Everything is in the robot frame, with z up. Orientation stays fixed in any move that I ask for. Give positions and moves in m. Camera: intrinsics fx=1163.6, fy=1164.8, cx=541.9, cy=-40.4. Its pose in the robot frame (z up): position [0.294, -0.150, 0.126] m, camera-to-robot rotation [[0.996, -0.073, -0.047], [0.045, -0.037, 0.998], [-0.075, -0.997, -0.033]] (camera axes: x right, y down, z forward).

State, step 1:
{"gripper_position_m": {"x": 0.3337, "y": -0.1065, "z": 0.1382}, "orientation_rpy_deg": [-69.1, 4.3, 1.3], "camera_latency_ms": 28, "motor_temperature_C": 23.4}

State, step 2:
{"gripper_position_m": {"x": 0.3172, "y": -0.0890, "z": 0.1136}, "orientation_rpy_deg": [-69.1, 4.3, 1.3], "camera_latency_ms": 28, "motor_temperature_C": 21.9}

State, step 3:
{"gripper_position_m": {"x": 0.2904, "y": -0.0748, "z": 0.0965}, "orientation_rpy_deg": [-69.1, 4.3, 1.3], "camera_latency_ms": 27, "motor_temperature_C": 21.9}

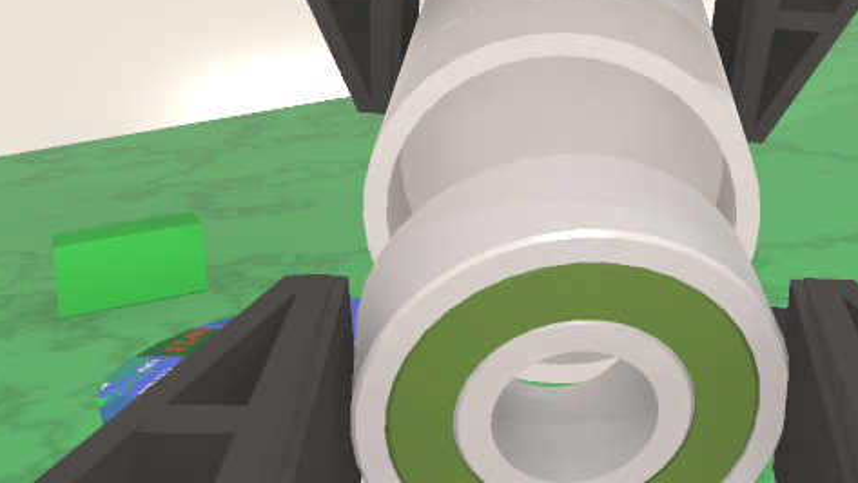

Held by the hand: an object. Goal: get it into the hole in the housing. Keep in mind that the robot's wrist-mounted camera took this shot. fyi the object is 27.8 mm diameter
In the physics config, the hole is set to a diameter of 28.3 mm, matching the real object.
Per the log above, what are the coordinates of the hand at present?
{"x": 0.2904, "y": -0.0748, "z": 0.0965}

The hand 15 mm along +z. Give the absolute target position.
{"x": 0.2904, "y": -0.0748, "z": 0.1115}

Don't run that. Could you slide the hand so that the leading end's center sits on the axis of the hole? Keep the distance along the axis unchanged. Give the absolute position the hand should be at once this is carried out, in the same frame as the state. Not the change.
{"x": 0.2904, "y": -0.0748, "z": 0.0965}

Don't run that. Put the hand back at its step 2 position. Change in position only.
{"x": 0.0268, "y": -0.0142, "z": 0.0171}
